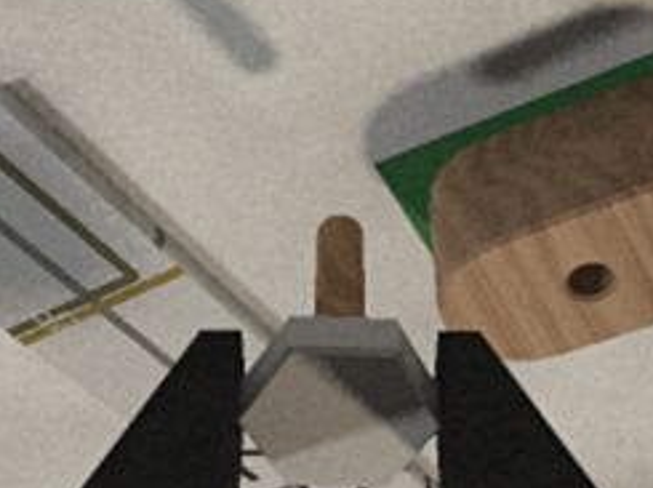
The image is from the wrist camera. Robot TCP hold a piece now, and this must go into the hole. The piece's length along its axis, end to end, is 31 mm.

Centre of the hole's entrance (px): [591, 282]
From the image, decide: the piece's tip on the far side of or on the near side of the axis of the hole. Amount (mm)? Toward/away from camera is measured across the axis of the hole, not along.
Near side, 12.8 mm
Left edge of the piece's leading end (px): [316, 236]
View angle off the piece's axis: 32 deg
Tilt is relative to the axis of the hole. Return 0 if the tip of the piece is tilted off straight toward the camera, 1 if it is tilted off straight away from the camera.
1
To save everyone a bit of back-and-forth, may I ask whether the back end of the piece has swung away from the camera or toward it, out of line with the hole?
Toward
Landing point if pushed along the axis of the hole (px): [340, 224]
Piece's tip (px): [340, 233]
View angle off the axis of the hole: 46 deg
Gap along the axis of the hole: 1.5 mm
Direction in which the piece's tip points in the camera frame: [0.01, -0.54, 0.84]
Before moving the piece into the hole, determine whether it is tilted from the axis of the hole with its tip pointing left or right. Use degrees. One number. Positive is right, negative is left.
-2
